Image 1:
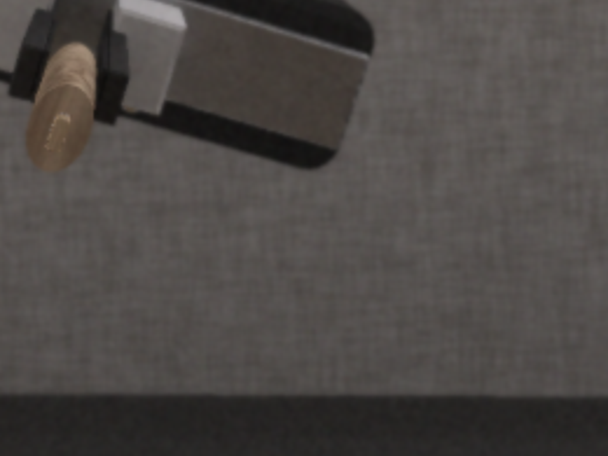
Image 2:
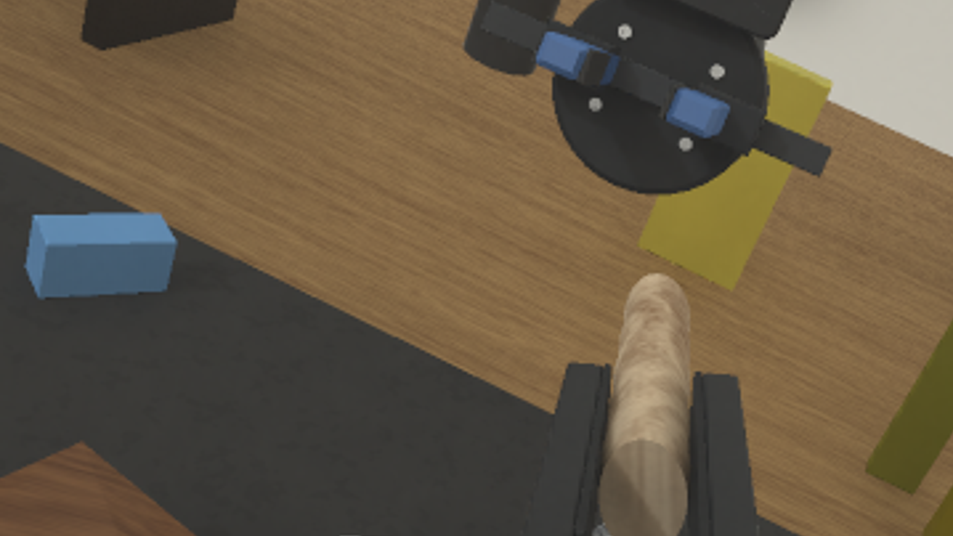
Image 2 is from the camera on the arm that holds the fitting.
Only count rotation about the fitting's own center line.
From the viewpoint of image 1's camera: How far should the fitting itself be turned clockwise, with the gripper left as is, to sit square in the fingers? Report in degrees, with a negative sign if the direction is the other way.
-5
